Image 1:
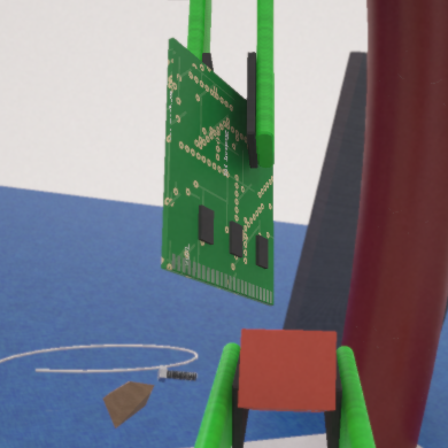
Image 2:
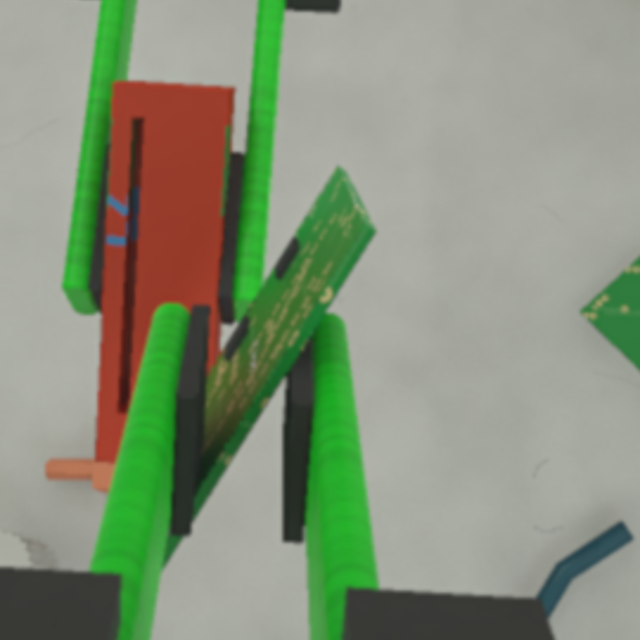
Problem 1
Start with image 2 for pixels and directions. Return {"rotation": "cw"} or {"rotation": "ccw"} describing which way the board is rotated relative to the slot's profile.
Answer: {"rotation": "cw"}

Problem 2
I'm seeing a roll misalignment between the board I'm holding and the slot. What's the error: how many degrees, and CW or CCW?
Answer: 28.0° CW

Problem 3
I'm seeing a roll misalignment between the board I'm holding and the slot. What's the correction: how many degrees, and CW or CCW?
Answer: 28.0° CCW

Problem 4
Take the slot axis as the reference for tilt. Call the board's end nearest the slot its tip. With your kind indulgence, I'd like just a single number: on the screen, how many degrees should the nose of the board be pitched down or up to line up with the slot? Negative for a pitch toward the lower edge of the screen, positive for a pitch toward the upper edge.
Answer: -1.5°

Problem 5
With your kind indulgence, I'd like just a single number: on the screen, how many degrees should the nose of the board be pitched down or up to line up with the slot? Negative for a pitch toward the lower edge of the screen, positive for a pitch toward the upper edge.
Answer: -1.5°

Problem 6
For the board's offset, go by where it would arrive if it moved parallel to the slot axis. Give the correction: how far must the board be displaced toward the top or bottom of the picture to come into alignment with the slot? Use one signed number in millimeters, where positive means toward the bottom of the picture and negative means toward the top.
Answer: -3 mm

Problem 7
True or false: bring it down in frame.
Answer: False

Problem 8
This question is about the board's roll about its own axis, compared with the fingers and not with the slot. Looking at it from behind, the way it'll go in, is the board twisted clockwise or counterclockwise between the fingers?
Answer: clockwise

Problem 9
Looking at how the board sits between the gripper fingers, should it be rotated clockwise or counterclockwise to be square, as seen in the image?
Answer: Counterclockwise

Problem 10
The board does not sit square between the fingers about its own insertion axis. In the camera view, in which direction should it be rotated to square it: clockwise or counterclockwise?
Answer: Counterclockwise

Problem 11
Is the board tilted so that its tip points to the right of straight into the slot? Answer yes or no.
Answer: no

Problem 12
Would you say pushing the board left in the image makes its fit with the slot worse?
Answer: No
